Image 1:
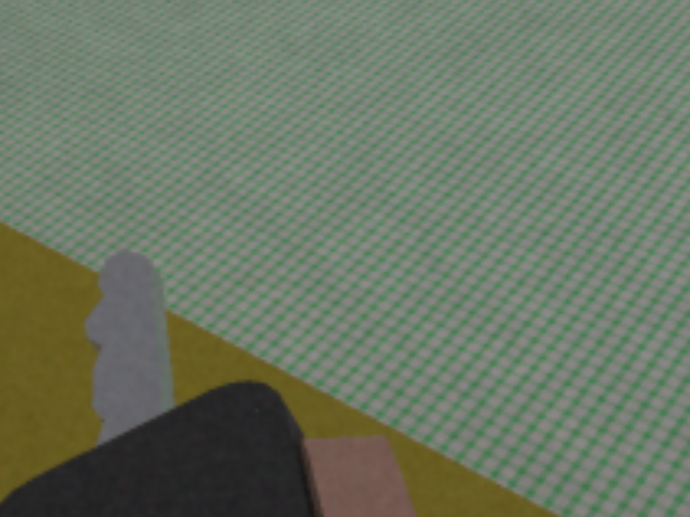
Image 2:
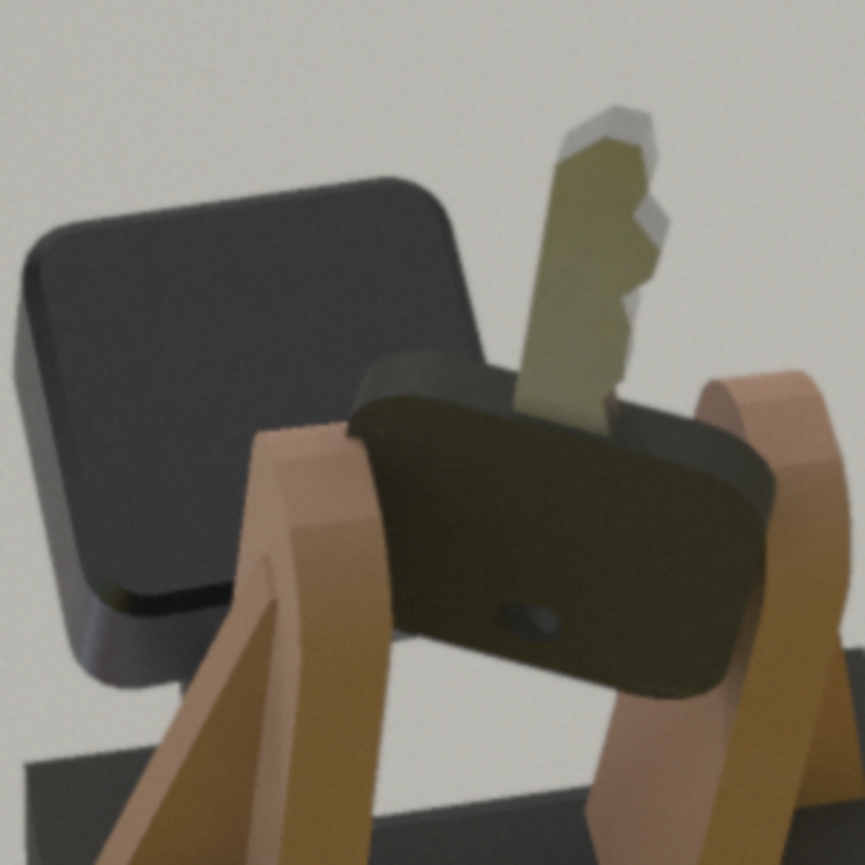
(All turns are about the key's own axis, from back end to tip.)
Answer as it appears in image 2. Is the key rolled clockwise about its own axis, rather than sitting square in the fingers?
yes
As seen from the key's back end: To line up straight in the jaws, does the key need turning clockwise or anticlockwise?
clockwise
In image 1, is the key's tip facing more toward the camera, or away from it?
away
